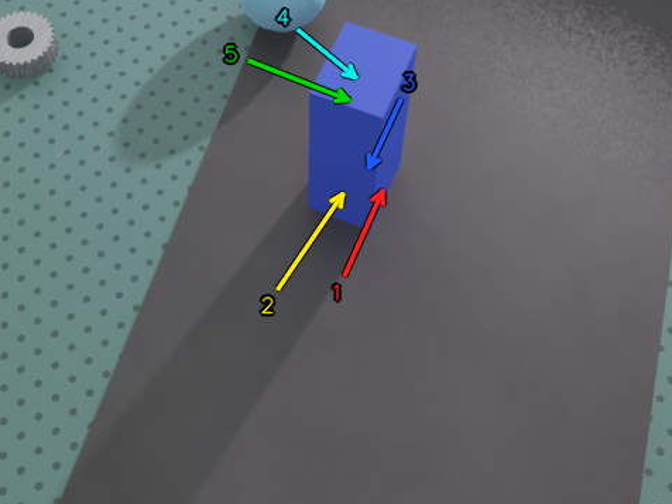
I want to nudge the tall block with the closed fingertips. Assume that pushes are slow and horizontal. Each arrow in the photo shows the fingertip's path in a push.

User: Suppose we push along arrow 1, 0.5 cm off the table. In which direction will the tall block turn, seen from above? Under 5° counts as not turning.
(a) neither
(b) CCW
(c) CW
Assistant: b
